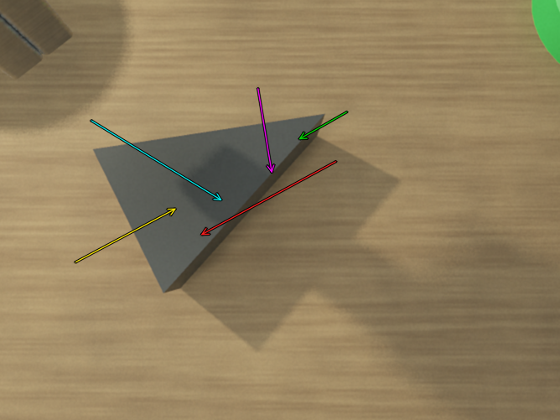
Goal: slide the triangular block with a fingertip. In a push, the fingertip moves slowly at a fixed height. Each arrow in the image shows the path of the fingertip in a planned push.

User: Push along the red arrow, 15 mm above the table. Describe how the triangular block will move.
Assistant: It slides, and turns clockwise by about 5° (seen from above).
